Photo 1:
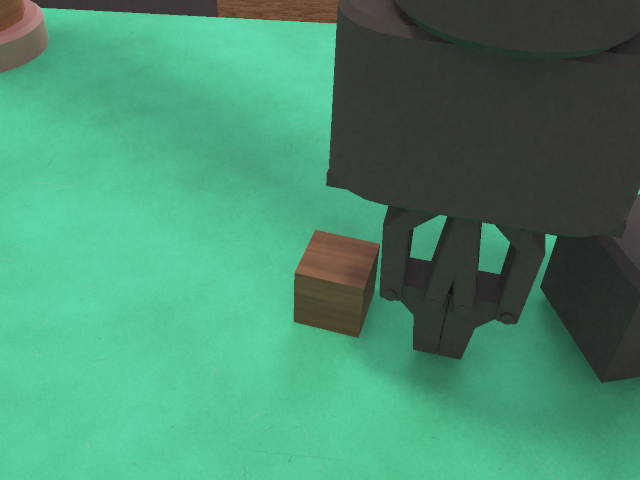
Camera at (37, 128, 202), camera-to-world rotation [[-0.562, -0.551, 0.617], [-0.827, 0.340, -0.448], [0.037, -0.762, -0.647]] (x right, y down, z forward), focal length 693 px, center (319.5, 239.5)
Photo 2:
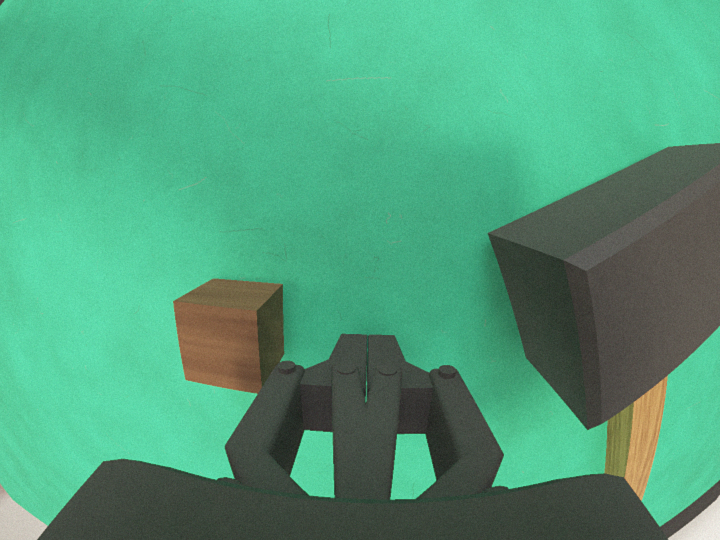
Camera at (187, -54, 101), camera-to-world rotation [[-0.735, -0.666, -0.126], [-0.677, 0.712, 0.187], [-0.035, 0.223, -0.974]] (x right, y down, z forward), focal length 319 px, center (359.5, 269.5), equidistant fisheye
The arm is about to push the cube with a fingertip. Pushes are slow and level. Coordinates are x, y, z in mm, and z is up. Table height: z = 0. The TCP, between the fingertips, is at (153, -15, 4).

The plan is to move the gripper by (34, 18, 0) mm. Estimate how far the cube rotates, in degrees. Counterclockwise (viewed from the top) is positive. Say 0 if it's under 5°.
0

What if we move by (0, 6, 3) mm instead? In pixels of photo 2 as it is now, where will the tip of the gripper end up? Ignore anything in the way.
(355, 370)

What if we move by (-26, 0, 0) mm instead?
(419, 396)

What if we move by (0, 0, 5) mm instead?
(367, 362)
